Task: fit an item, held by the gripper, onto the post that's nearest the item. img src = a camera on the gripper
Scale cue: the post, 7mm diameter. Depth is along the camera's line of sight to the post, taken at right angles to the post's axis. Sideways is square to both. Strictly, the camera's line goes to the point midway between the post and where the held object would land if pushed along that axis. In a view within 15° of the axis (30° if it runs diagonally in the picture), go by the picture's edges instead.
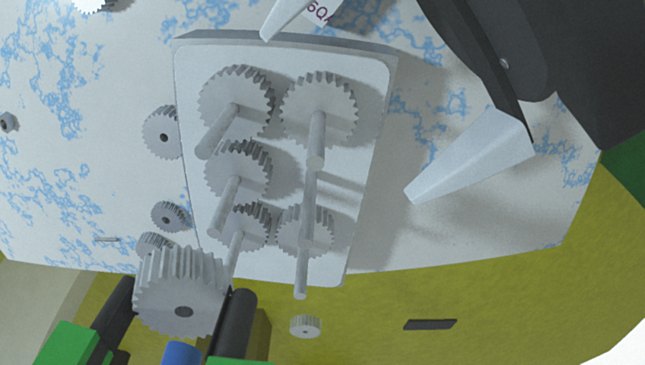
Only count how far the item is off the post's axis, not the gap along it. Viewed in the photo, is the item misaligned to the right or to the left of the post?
Left

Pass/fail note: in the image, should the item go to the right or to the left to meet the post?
To the right

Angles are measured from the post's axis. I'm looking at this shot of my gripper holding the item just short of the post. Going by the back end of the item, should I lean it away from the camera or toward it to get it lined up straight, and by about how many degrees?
Away from the camera, 12°

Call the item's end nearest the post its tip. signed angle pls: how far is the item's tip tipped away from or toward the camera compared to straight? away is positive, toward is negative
+12°

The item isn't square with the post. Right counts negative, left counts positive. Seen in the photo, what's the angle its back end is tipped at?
-14°

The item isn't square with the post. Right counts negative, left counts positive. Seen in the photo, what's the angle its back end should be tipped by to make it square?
14°

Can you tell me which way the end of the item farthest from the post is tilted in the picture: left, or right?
Right
